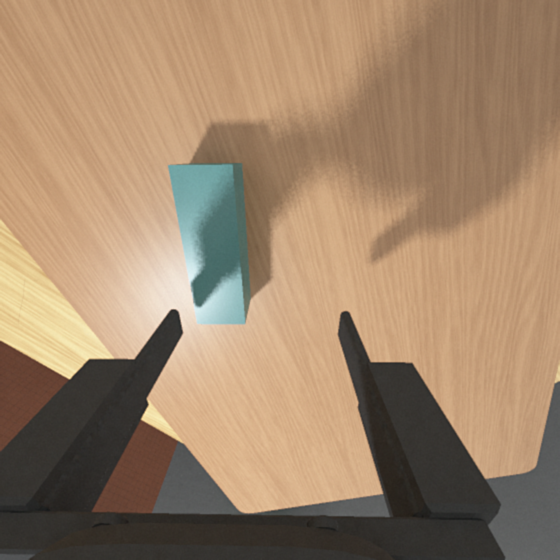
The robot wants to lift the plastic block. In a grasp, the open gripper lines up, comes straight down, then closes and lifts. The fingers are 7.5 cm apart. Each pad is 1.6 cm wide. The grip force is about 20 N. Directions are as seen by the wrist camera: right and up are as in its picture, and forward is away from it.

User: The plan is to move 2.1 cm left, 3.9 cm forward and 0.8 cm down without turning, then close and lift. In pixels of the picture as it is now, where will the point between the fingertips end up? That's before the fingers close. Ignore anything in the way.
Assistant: (232, 324)

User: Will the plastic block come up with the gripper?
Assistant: No
